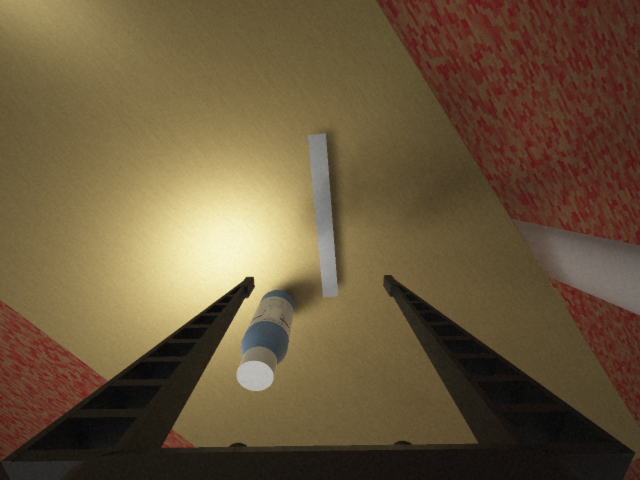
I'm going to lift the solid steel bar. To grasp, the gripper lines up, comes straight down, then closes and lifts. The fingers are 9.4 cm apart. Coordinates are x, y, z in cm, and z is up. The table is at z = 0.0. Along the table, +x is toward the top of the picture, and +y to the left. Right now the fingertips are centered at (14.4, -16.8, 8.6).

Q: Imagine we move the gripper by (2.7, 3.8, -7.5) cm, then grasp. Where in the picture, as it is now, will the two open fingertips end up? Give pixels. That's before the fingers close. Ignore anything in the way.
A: (235, 225) and (328, 224)

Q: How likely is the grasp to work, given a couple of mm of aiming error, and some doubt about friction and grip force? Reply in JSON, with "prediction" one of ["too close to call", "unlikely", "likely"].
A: {"prediction": "unlikely"}
